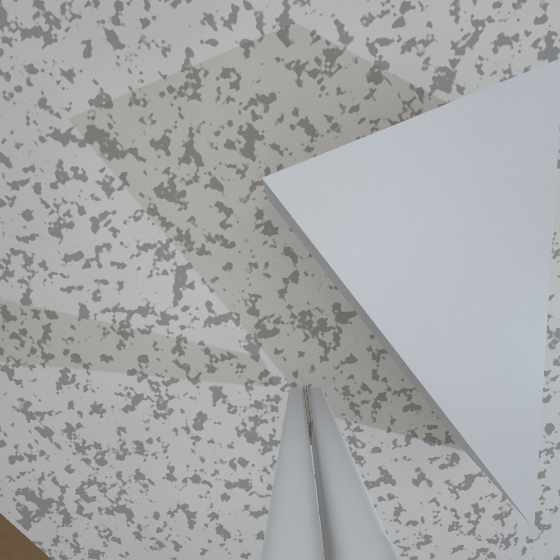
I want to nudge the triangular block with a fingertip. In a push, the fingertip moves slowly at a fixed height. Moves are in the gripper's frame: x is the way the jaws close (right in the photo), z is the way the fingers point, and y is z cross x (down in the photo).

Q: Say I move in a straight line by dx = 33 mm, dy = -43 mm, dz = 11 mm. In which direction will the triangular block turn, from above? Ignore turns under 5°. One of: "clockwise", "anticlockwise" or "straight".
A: straight

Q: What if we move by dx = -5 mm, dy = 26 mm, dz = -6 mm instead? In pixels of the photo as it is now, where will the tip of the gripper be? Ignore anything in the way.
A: [289, 464]

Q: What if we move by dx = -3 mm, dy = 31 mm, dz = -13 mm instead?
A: [295, 493]
